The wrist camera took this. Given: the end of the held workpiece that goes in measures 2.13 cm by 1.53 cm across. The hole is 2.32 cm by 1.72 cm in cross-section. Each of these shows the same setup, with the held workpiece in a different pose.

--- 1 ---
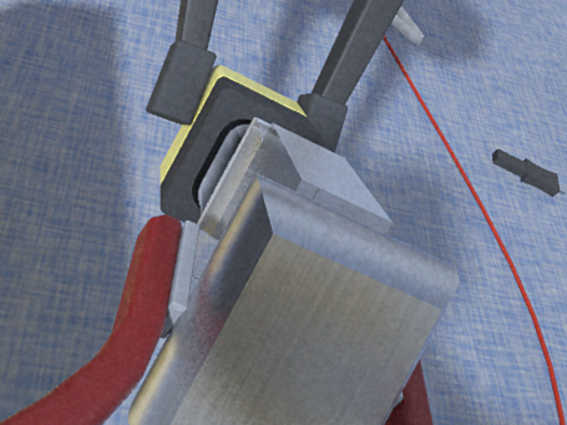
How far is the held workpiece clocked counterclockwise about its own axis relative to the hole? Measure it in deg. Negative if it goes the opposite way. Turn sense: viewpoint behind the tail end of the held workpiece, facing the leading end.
0.0

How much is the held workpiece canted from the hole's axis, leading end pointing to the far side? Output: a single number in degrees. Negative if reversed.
0.1

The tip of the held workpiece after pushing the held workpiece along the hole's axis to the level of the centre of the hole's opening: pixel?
[242, 168]

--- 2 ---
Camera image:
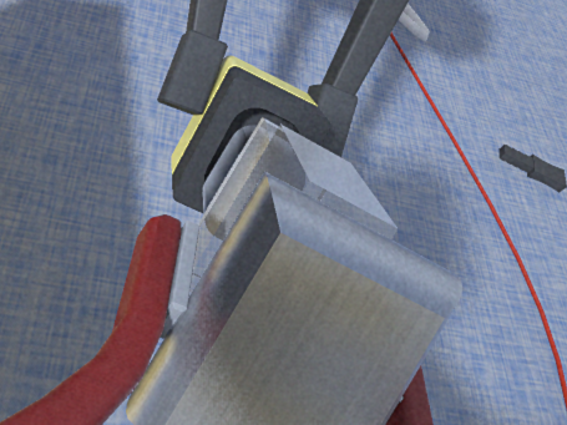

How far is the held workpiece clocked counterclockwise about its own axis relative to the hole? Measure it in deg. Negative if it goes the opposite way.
-2.8

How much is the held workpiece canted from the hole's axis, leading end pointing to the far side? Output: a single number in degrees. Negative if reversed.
0.2

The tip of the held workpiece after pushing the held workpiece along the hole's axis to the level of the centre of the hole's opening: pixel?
[246, 168]

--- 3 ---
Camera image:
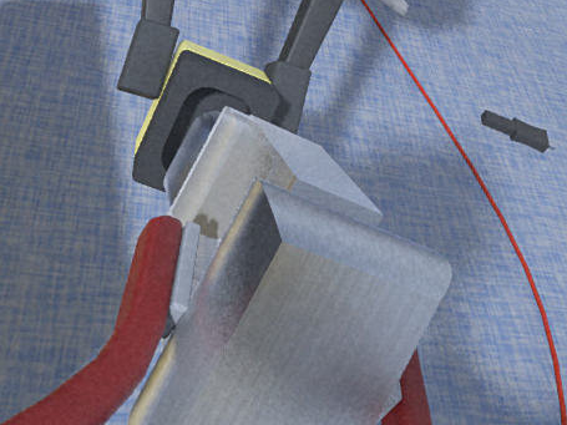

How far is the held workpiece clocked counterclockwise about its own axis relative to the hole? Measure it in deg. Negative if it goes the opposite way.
-4.5

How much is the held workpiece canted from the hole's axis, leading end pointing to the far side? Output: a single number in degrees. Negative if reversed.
-4.6

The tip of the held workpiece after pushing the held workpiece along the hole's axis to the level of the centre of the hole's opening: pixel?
[206, 140]

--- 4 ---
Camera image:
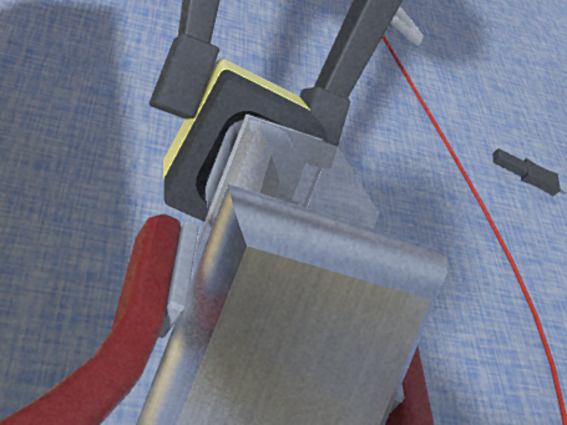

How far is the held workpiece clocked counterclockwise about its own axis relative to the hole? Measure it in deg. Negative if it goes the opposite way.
7.8

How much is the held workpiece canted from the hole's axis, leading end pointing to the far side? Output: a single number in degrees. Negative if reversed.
-1.3

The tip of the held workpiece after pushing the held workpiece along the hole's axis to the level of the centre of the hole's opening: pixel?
[247, 162]

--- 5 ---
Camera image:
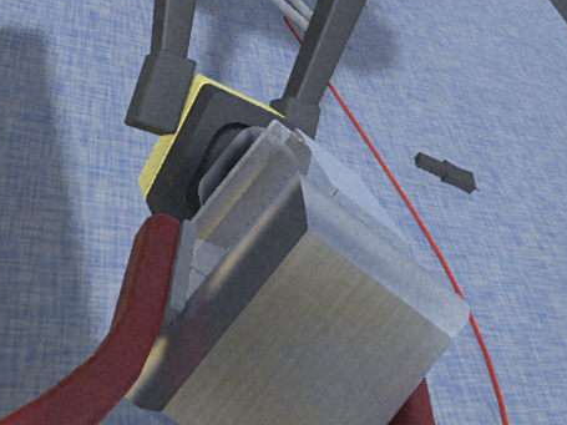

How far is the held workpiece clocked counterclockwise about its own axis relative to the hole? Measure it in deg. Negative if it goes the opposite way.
-11.4

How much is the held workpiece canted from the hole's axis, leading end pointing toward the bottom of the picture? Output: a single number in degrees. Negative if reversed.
-2.4

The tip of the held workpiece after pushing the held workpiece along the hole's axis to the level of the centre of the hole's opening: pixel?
[241, 167]

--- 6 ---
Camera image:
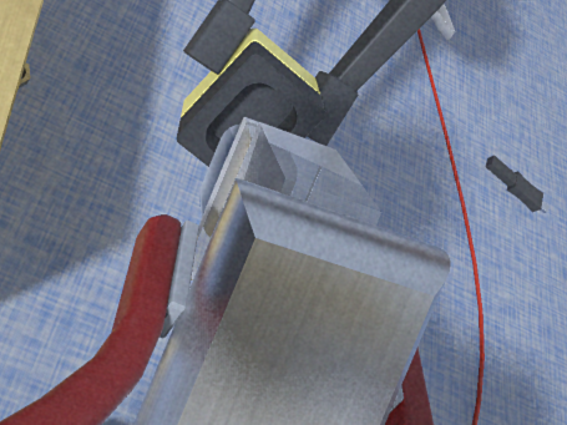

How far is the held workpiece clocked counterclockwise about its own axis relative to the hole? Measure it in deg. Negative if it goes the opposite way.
18.6

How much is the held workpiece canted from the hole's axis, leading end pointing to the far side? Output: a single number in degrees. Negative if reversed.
7.0

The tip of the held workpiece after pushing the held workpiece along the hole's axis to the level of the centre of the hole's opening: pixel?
[242, 124]

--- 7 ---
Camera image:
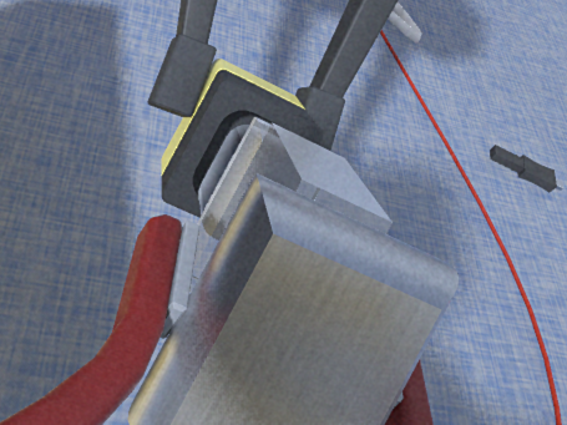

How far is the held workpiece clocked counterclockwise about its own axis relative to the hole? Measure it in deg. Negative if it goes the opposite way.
0.0

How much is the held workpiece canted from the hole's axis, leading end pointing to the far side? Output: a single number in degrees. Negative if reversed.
0.0

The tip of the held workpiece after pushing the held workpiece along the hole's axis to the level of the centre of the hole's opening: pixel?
[240, 162]

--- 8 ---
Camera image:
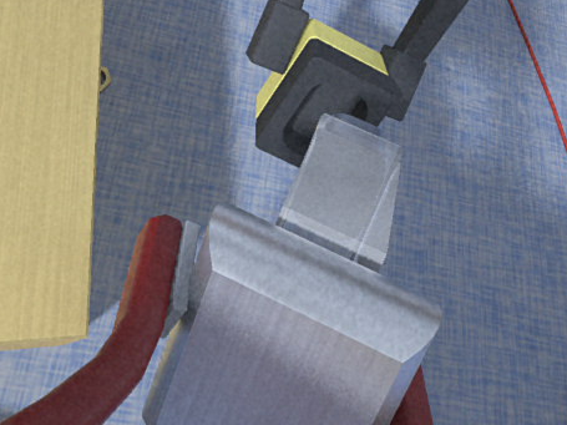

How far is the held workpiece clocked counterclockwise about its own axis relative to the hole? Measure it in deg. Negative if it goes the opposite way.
12.4

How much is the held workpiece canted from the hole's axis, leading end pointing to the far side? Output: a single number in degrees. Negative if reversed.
11.3

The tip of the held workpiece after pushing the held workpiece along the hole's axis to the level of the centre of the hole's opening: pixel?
[335, 96]
